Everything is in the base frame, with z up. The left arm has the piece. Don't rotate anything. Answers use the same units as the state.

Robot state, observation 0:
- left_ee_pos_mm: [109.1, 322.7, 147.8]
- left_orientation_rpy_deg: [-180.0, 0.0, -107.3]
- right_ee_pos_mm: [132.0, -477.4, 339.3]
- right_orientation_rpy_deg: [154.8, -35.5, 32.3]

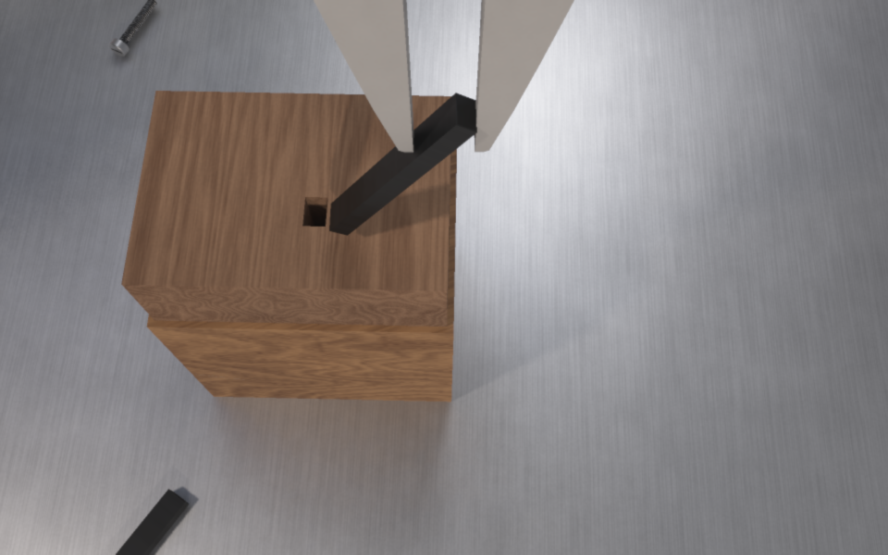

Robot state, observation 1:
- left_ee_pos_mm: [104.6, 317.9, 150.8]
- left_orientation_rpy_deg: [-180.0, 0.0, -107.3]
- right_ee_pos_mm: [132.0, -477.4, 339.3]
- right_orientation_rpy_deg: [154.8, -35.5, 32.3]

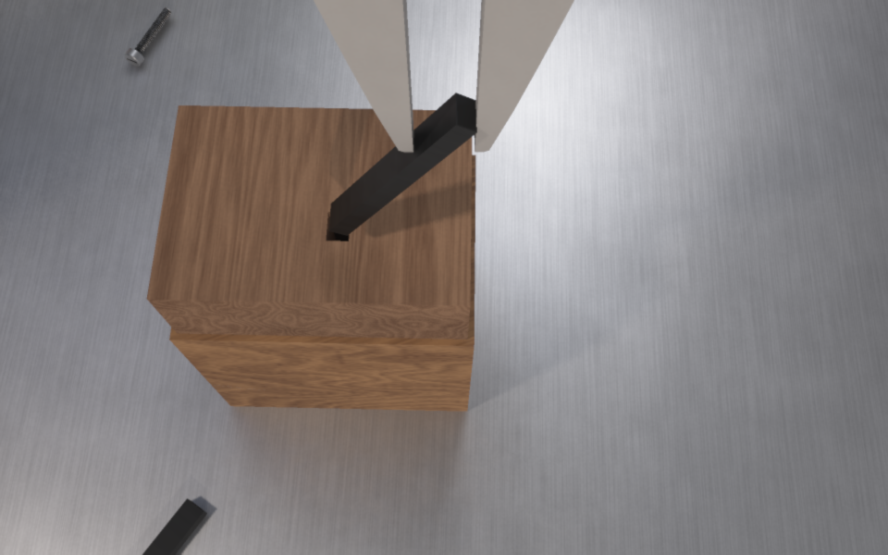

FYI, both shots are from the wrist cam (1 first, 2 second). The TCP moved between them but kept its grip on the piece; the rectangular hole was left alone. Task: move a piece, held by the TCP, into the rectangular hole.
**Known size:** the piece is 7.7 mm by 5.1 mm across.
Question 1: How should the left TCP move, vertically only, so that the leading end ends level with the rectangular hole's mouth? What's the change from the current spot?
[0.0, 0.0, -9.8]
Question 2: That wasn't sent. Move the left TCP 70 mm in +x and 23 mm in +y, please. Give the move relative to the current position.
[70.0, 23.0, 0.0]
